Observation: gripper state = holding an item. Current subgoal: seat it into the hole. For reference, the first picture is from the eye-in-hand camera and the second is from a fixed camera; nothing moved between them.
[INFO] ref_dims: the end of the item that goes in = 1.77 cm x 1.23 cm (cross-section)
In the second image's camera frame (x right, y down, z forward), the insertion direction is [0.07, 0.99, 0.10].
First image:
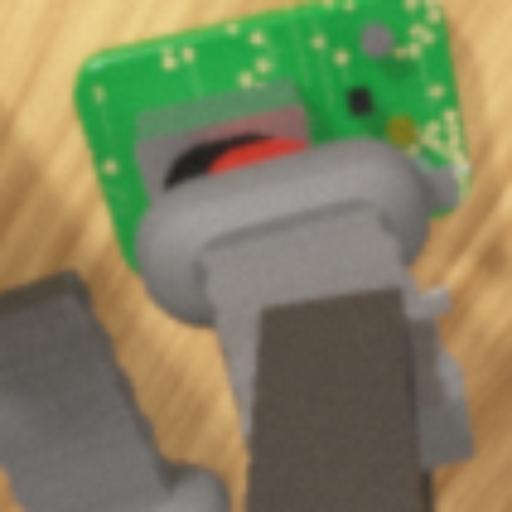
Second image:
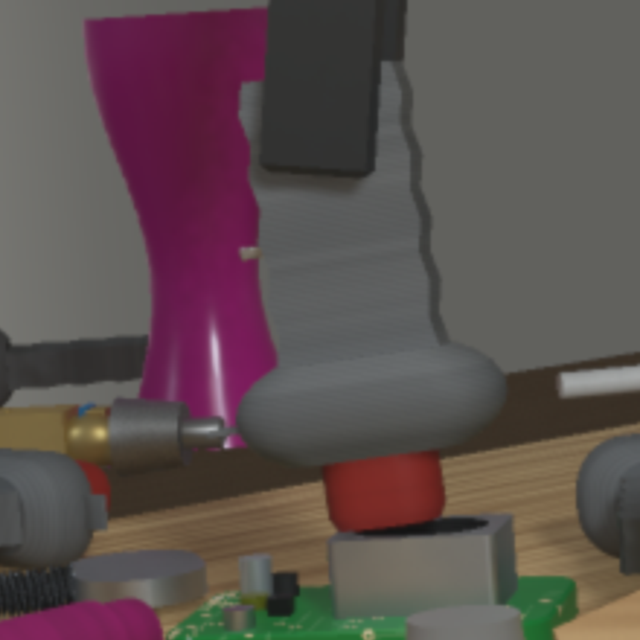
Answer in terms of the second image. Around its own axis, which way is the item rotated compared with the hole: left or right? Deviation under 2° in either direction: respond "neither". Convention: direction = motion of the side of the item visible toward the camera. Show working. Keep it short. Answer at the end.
Across its tip, its midline runs from [338, 530] to [440, 516]
Matched to the hole, that would run from [338, 530] to [440, 516]
So it's rolled about 0°
Answer: neither
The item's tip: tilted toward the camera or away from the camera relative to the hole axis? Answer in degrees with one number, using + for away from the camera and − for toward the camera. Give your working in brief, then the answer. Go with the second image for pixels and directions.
If it were straight, the item would be seen about 81° from end-on
It's seen about 85° from end-on
Its rear end leans 85 - 81 = 4° away from the camera, so its tip points toward the camera
Answer: -4
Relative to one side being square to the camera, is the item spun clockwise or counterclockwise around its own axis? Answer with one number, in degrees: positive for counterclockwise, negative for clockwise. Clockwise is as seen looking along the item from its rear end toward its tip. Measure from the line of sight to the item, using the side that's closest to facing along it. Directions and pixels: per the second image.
-12
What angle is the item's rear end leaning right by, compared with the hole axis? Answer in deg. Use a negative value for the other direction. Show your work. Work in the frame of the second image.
Tip at [389, 523]
50 mm back along its center line: [339, 188]
If it were straight, that would be at [364, 186]
The difference has a component of 25.3 px left
At about 6.82 px/mm, that's 25.3 / 6.82 = 3.7 mm
Its rear end leans asin(3.7 / 50) = 4° that way, so its tip points right
Answer: -4
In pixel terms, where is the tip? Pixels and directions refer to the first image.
[263, 177]
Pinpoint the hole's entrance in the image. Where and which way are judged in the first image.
[233, 184]
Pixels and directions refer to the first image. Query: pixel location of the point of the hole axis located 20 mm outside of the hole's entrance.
[240, 246]
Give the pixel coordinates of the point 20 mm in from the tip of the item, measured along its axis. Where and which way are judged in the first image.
[287, 242]
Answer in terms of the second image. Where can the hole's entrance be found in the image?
[420, 527]
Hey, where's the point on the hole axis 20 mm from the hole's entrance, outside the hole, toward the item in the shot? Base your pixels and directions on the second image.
[411, 393]
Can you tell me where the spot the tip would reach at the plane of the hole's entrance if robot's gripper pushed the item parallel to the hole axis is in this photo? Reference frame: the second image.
[390, 529]
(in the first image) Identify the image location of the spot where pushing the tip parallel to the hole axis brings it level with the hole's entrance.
[262, 174]
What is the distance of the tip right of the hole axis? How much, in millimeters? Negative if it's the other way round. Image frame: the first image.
4.5
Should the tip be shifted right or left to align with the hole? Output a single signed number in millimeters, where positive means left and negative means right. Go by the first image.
4.5
